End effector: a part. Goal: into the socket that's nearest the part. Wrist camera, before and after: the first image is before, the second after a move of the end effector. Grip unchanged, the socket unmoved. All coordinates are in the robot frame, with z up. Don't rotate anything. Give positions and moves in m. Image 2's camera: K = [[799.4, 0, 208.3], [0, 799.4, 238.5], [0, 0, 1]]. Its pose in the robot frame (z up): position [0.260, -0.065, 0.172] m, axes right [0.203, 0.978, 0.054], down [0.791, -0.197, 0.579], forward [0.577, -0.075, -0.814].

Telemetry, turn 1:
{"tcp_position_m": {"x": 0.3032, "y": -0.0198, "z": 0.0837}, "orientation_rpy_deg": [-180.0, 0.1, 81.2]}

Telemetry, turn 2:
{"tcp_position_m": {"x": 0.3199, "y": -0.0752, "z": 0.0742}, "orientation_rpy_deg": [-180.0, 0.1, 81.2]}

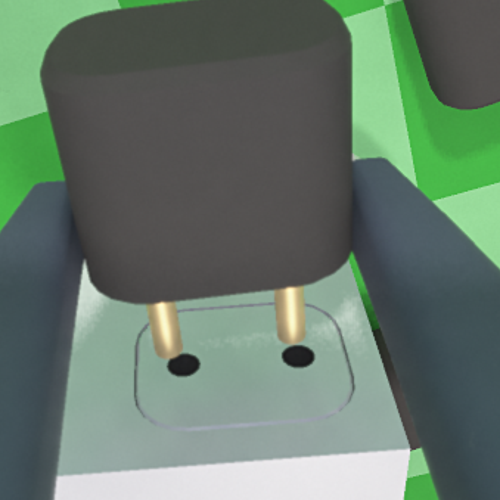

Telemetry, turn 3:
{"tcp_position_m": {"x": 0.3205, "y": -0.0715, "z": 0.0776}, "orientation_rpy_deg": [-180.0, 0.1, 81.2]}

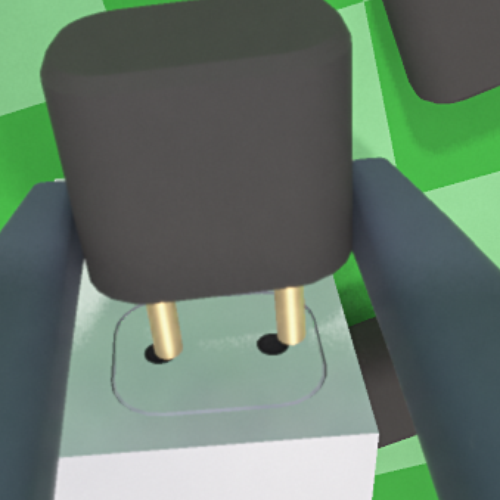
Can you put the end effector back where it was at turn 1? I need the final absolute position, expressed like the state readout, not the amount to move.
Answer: {"x": 0.3032, "y": -0.0198, "z": 0.0837}

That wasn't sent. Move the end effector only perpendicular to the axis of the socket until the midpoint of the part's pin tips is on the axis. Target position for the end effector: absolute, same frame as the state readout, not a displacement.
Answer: {"x": 0.3202, "y": -0.0735, "z": 0.0696}
